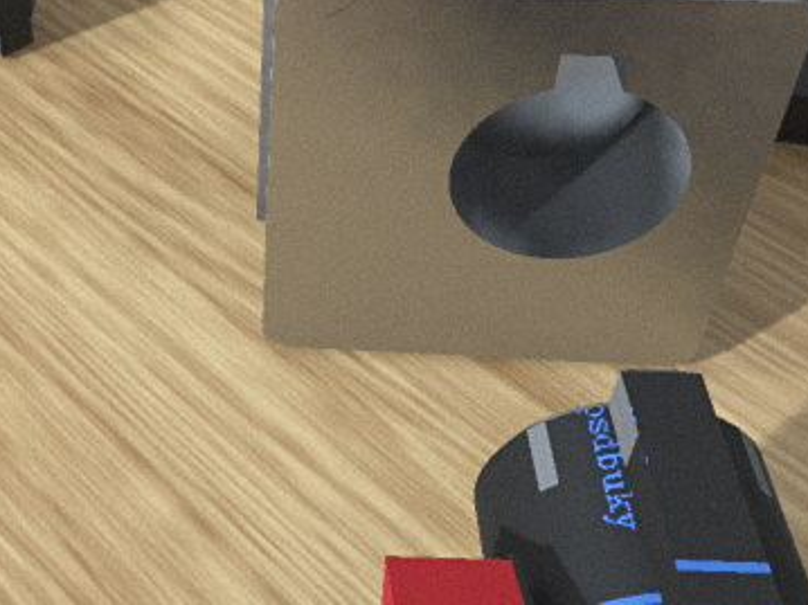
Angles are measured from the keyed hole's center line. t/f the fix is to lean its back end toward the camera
true

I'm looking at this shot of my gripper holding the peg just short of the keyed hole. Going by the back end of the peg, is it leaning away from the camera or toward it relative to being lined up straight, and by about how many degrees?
Away from the camera, 2°

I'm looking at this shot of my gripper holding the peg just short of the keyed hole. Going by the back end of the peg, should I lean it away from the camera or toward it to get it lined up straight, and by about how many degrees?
Toward the camera, 2°

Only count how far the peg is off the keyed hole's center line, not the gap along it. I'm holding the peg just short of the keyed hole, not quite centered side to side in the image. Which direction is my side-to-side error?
Leftward.

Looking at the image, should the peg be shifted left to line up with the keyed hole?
No

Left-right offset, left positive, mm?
2.0 mm

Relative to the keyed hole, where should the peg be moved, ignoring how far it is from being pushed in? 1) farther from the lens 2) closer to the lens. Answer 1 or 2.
2

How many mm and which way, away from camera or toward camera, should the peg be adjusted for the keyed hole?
3.6 mm toward the camera.

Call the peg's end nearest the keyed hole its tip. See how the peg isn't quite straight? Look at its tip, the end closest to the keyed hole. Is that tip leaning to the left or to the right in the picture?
Left

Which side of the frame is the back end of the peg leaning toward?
Right

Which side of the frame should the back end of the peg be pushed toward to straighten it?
Left
